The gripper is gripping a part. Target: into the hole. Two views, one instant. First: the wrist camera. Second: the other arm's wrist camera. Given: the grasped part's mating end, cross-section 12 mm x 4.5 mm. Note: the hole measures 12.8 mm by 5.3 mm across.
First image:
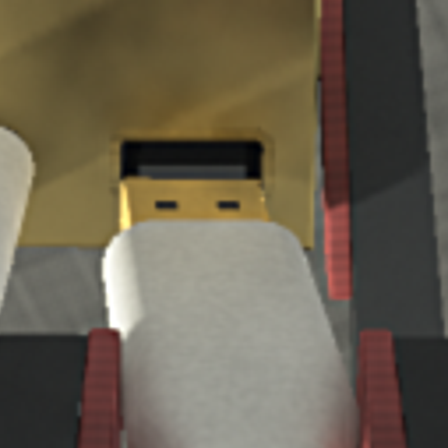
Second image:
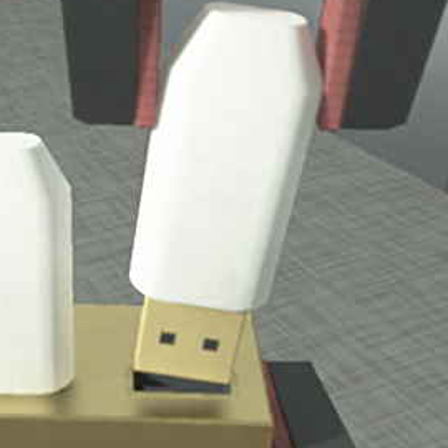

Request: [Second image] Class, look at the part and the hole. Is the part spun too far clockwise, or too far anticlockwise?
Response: clockwise

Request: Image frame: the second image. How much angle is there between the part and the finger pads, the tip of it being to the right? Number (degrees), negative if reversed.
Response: -7

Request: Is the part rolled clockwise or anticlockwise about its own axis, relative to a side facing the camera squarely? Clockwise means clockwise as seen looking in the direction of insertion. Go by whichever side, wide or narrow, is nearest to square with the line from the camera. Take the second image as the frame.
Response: Anticlockwise

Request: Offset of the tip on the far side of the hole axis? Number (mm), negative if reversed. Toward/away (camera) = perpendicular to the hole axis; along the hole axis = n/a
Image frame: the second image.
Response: -1.9

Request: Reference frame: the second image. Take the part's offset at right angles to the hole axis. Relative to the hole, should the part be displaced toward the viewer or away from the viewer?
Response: Away from the viewer

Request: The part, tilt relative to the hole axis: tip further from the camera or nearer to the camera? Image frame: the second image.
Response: Further

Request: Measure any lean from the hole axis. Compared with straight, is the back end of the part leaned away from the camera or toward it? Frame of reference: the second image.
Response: Toward the camera
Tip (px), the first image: (189, 201)
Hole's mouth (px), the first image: (192, 166)
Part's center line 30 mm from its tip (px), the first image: (230, 371)
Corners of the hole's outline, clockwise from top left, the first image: (120, 138), (263, 139), (262, 194), (120, 193)
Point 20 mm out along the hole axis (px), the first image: (188, 258)
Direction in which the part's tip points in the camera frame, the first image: [-0.13, -0.40, 0.91]
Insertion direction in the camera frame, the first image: [-0.01, -0.36, 0.93]
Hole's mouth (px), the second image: (181, 381)
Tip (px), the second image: (181, 367)
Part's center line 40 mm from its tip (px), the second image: (245, 60)
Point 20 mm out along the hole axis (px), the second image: (189, 246)
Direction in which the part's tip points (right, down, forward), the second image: [-0.11, 0.83, 0.55]
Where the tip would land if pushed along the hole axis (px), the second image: (180, 389)
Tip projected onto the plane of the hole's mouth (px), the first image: (189, 186)

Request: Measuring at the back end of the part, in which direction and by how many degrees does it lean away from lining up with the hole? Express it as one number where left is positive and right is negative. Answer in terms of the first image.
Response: -7°

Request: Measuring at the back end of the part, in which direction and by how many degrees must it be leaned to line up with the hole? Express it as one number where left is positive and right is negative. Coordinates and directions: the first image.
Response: +7°
